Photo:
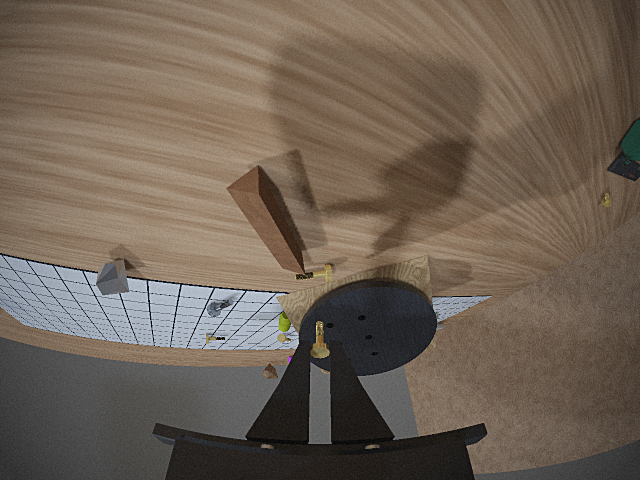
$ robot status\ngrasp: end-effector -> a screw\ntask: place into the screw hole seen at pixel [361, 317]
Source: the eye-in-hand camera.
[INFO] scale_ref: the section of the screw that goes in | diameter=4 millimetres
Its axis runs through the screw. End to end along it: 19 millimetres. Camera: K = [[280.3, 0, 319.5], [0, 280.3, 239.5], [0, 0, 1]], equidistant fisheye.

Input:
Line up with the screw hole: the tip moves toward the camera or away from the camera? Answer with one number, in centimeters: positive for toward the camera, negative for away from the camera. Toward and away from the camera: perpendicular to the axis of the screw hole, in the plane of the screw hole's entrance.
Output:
-2.72
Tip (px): (319, 323)
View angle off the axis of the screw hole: 48°
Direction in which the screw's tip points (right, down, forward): [0.00, -0.51, 0.86]
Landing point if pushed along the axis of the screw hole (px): (319, 290)
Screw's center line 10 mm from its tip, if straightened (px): (319, 338)
